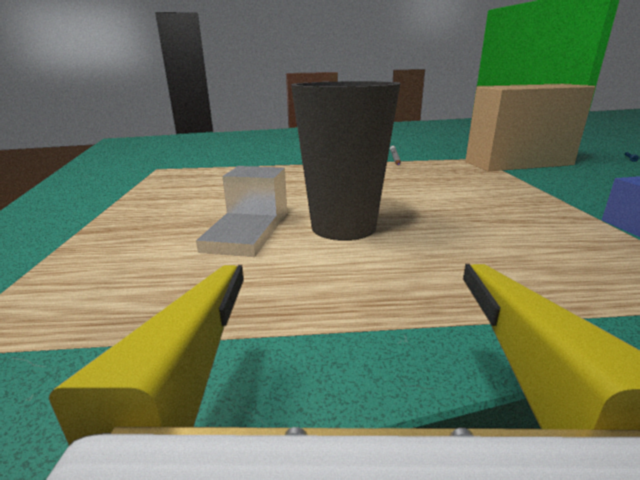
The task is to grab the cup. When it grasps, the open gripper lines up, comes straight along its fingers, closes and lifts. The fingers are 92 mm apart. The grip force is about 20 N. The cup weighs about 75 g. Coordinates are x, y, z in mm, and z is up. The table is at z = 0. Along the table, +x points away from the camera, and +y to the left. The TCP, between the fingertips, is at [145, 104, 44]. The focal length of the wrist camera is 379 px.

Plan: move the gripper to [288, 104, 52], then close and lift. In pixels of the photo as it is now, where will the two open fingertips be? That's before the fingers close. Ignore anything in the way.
[276, 167] and [398, 166]

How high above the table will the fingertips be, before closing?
52 mm

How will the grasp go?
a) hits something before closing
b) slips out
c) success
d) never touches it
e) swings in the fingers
c
